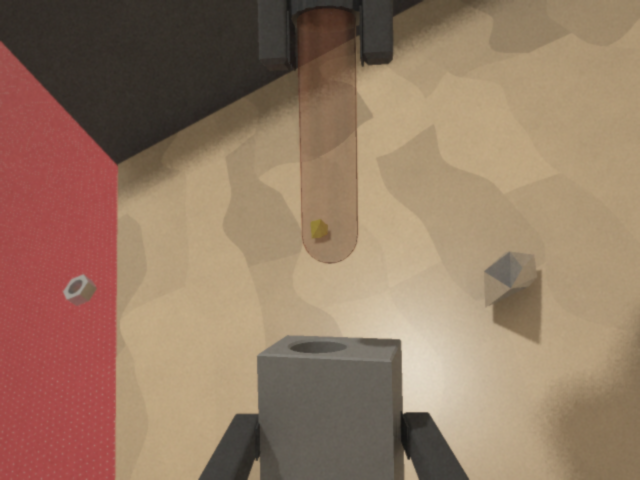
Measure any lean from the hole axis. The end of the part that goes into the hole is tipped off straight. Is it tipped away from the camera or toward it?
away
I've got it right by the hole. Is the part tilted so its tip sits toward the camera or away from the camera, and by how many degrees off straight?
Tip away from the camera, 3°
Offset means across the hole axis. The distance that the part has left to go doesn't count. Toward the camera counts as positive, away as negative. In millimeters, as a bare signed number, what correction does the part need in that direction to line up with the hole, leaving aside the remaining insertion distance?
-4.6
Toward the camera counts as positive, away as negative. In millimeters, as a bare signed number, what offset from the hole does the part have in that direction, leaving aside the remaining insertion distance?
4.6
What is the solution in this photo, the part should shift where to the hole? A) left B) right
A
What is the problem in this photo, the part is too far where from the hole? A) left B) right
B
